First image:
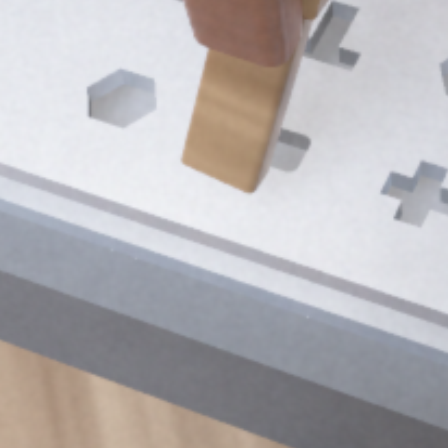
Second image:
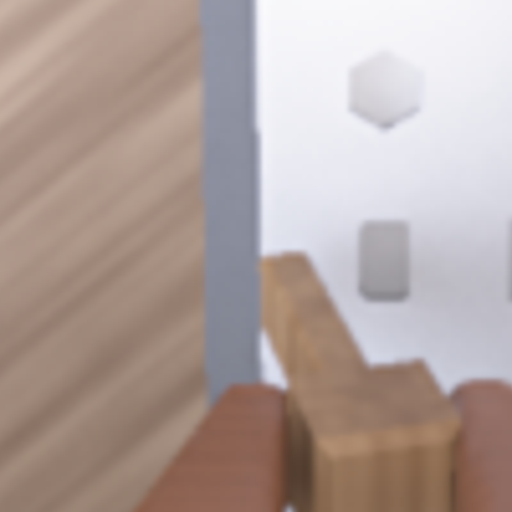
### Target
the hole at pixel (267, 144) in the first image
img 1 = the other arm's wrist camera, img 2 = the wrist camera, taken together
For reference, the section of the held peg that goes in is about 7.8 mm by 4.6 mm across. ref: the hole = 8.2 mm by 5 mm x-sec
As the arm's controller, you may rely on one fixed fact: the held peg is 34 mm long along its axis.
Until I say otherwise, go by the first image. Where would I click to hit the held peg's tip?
[224, 165]

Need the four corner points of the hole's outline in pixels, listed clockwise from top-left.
[241, 115], [314, 138], [294, 174], [221, 151]

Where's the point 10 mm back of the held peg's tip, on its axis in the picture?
[245, 87]

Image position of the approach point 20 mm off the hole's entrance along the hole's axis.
[252, 15]

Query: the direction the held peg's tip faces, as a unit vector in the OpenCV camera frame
[-0.24, 0.73, 0.64]

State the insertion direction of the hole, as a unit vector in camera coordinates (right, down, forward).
[0.03, 0.62, 0.79]

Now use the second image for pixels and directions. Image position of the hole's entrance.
[384, 260]

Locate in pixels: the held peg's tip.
[284, 290]

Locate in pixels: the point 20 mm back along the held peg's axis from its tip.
[340, 401]

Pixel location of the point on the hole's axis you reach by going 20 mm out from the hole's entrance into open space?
[388, 322]

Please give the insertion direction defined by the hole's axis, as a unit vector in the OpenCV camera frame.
[0.00, -0.10, 1.00]

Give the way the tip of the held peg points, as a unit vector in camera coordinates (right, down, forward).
[-0.27, -0.27, 0.92]

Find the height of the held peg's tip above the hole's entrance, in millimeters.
9

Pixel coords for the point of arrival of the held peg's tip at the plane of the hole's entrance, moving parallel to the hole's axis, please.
[288, 265]

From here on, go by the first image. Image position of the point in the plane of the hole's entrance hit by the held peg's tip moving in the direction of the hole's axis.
[232, 216]

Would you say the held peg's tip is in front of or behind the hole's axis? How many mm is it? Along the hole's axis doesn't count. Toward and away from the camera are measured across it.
8 mm in front

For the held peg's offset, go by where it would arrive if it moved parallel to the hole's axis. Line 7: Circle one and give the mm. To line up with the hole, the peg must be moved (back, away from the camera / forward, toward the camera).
Back, away from the camera, 8 mm

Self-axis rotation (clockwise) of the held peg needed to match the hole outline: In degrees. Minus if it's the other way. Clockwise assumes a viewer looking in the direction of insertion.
+1

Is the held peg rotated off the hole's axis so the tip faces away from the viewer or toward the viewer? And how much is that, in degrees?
8° toward

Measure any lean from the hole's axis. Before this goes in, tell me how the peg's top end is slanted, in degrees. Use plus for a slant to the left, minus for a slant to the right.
-17°

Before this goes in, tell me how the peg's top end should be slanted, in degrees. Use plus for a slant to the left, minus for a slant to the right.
+17°
